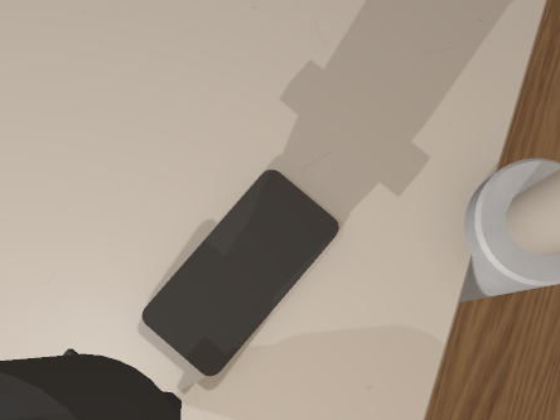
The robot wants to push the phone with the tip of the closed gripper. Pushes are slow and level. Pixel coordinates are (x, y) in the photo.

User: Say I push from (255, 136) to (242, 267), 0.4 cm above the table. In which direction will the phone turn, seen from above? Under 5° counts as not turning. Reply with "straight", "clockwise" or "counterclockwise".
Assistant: clockwise
